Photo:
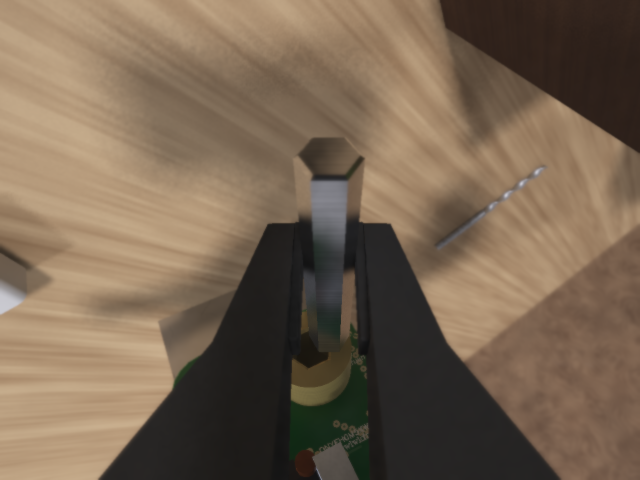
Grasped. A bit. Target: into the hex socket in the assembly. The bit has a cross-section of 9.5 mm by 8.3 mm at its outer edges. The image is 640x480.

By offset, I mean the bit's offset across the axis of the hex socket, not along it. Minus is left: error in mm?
5 mm

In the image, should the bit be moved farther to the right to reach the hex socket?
No

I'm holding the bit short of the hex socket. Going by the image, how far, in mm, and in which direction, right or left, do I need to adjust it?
5 mm, left

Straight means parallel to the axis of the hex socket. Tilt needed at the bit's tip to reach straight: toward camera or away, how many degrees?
Toward, 3.1°

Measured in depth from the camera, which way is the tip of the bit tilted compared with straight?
Away from the camera
